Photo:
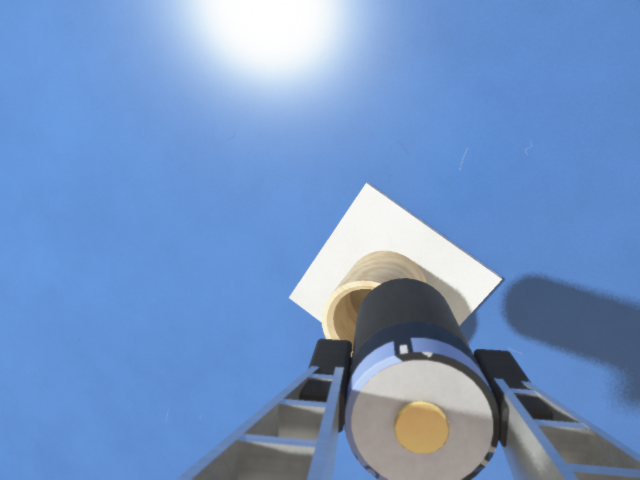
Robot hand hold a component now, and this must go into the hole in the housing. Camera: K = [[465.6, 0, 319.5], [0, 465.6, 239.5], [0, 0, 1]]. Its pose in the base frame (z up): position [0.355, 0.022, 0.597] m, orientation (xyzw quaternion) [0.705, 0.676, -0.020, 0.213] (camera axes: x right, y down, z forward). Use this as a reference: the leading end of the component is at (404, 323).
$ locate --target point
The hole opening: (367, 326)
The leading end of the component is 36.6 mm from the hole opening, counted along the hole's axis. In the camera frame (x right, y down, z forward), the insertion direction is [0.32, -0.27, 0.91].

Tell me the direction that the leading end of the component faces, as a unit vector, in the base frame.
[0.11, -0.21, -0.97]
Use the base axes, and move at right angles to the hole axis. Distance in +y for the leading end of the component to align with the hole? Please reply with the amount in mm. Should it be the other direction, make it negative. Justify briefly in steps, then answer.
Move right ≈ -9.9 mm, along [0.40, 0.92, 0.00]
Move away from the camera ≈ 26.1 mm, along [0.92, -0.40, 0.00]
y: -9.9 × 0.92 + 26.1 × -0.4 = -19.5 mm
So: -19.5
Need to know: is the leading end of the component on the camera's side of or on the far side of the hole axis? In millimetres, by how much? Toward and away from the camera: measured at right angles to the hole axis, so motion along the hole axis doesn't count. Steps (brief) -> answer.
Leading end at (404, 323), hole at (367, 326)
Gap along the axis ≈ 36.6 mm
Pushed straight in, it lands at (420, 277)
Its miss has a component of 66.0 px towards the camera
Scale that way ≈ 2.53 px/mm
Offset = 66.0 / 2.53 = 26.1 mm
So: Camera's side, 26.1 mm
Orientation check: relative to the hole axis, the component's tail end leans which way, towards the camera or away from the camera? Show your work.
Leading end at (404, 323)
50 mm back along its center line: (420, 425)
If it were straight, that would be at (360, 448)
The difference has a component of 42.3 px towards the camera
At about 4.69 px/mm, that's 42.3 / 4.69 = 9.0 mm
Its tail end leans asin(9.0 / 50) = 10° that way, so its leading end points away from the camera
So: Towards
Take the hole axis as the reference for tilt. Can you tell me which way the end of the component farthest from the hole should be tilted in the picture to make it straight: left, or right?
Left
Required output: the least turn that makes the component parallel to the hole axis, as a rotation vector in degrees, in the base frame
[12, 6, 0]
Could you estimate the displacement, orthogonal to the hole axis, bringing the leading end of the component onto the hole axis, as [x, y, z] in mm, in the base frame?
[19.9, -19.6, 0.0]
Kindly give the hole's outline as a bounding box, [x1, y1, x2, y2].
[331, 290, 406, 360]
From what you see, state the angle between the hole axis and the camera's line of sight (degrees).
29 degrees
